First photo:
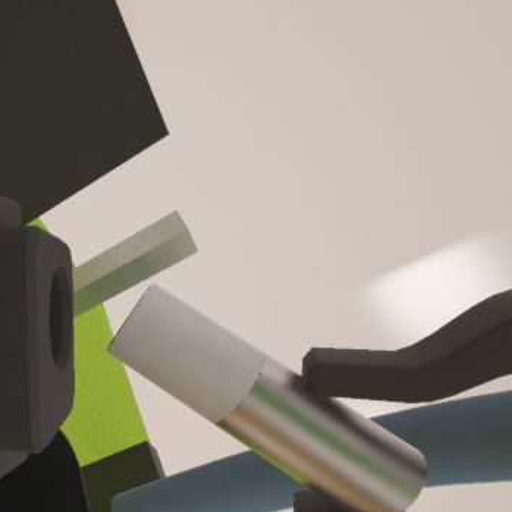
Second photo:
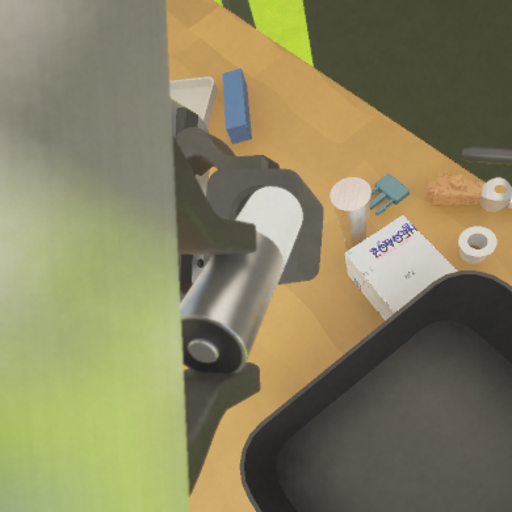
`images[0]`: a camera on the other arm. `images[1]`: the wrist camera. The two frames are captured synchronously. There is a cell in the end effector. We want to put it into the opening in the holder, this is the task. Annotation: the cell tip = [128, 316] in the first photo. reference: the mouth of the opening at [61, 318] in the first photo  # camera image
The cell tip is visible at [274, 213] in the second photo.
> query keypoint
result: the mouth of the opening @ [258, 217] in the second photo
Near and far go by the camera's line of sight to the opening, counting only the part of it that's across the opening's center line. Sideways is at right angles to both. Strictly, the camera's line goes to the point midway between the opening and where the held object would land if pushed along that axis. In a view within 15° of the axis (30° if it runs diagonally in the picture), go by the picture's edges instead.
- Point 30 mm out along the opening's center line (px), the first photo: [194, 317]
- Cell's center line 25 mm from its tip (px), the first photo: [215, 373]
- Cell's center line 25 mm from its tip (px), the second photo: [256, 249]
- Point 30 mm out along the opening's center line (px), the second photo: [233, 206]
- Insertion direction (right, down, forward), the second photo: [0.24, -0.11, 0.96]
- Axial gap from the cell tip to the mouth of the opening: 15 mm
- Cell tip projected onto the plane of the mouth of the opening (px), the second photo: [283, 219]
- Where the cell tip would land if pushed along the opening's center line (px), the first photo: [69, 317]

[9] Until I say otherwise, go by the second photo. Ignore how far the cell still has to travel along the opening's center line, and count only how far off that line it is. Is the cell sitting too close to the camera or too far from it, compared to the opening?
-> Too close

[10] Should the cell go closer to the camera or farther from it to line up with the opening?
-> Farther

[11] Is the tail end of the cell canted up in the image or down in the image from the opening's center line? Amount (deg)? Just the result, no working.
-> 31 degrees down

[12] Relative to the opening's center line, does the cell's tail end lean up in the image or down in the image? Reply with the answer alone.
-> Down

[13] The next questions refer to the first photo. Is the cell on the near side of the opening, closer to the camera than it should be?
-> No

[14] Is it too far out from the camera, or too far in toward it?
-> Too far out from the camera, 11 mm.
